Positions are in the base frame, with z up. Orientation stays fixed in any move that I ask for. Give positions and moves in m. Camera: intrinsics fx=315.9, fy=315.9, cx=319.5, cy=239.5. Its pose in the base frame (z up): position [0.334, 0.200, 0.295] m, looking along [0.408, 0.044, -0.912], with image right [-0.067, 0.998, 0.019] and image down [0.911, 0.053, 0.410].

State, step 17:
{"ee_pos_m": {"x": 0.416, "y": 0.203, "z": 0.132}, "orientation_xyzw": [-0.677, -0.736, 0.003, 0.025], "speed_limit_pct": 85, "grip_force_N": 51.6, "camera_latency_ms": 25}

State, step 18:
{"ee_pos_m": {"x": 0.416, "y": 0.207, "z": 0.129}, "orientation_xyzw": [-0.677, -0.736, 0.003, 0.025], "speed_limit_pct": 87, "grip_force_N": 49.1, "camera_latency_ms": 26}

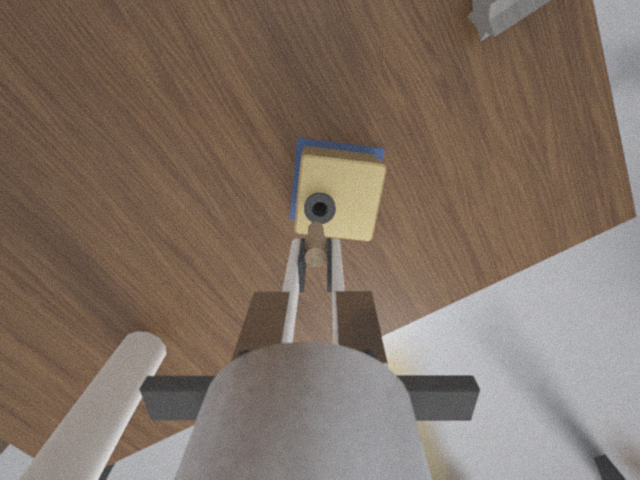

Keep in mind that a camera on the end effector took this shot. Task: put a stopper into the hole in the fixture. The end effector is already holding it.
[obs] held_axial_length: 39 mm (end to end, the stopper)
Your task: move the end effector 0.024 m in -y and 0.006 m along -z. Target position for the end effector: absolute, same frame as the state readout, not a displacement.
{"x": 0.416, "y": 0.183, "z": 0.123}
